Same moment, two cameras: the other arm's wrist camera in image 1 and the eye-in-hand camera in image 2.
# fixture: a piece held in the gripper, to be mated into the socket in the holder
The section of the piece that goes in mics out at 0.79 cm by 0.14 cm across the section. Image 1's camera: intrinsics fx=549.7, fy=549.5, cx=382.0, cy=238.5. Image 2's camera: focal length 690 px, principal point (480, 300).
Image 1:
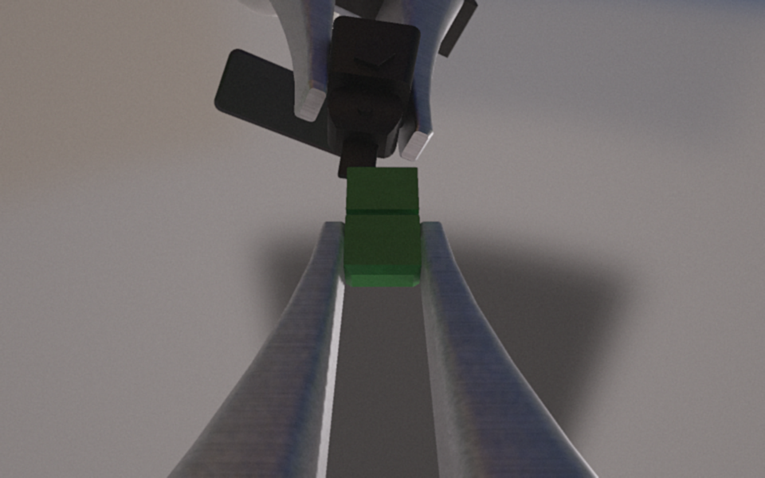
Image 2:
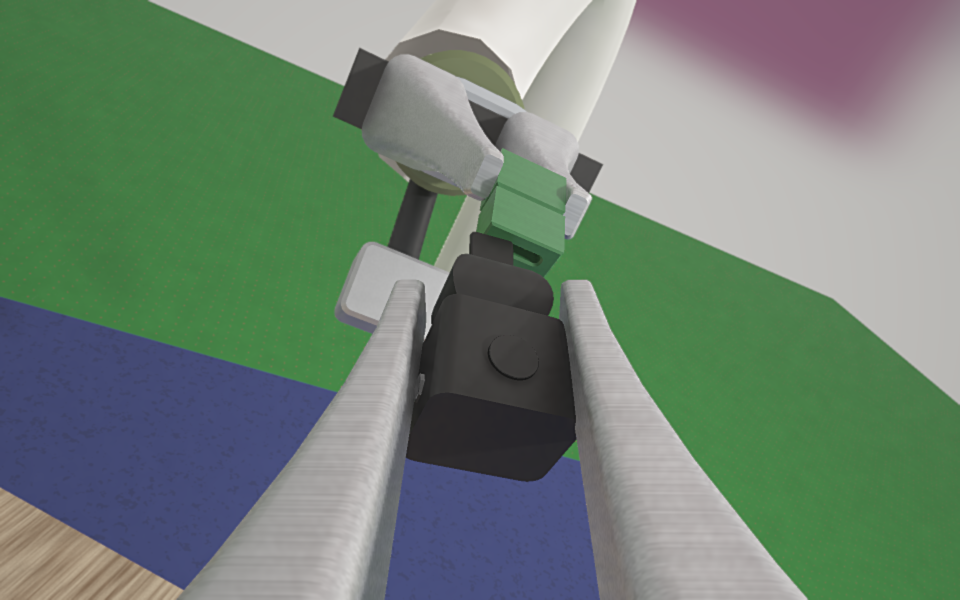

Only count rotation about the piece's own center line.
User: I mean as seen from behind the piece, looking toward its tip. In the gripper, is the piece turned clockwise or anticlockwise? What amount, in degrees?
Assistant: 20 deg clockwise
